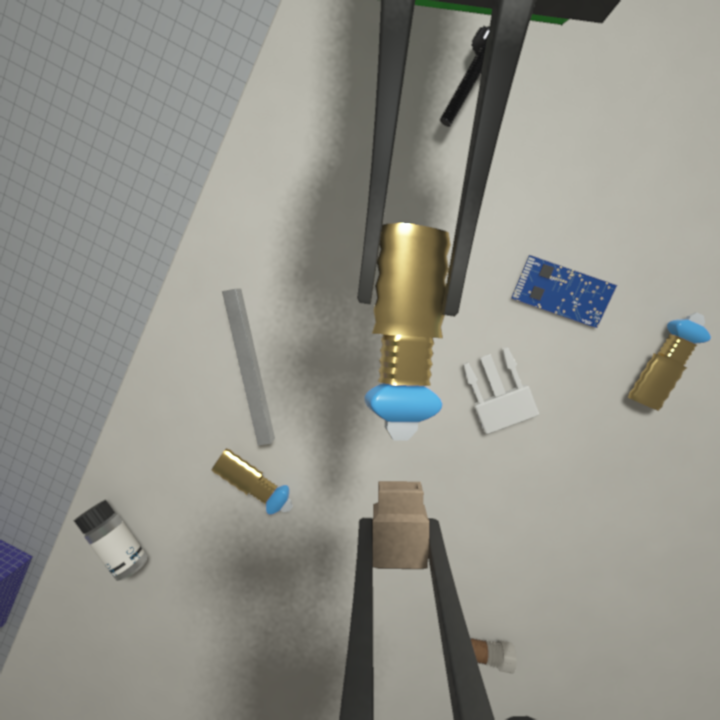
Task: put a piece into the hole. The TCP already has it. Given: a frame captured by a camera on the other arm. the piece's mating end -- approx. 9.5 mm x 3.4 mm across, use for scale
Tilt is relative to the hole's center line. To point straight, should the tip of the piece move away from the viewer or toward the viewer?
away

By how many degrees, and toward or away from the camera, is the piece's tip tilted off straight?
6.0 degrees, toward the camera.

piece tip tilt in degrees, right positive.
-3.4

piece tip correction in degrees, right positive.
3.4

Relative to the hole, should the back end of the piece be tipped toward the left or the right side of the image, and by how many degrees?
Toward the left side, 3.4 degrees

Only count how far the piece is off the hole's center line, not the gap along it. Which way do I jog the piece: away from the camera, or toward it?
toward
